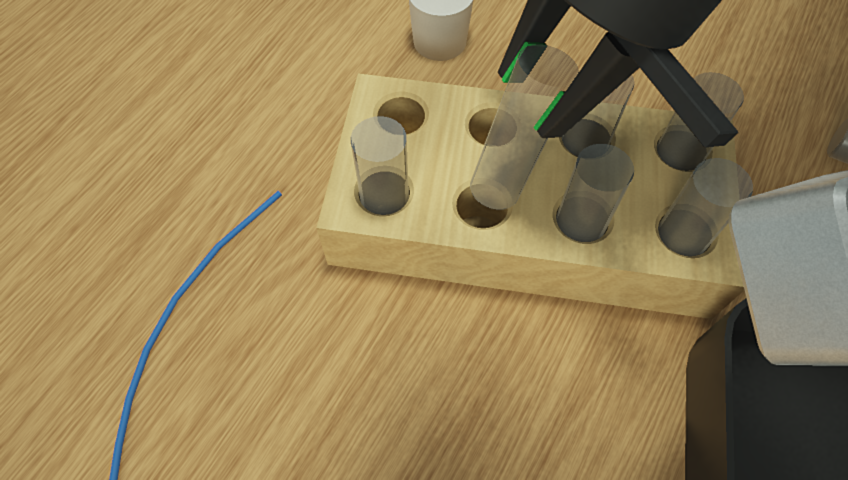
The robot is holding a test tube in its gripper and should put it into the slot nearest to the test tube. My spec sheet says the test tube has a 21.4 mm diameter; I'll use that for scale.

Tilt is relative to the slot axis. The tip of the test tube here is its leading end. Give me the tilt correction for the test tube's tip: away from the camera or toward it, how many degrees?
Away from the camera, 9.8°
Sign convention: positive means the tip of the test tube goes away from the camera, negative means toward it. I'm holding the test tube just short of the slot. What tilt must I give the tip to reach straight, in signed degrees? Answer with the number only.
9.8
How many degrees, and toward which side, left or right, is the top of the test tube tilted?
9.4 degrees, right
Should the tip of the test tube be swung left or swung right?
It should be swung right.
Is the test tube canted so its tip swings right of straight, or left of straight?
Left
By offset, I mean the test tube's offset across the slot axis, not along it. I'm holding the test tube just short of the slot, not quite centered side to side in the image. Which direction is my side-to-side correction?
Leftward.
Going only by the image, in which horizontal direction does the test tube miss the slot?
Rightward
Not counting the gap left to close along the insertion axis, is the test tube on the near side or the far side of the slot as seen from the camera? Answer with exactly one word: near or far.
far
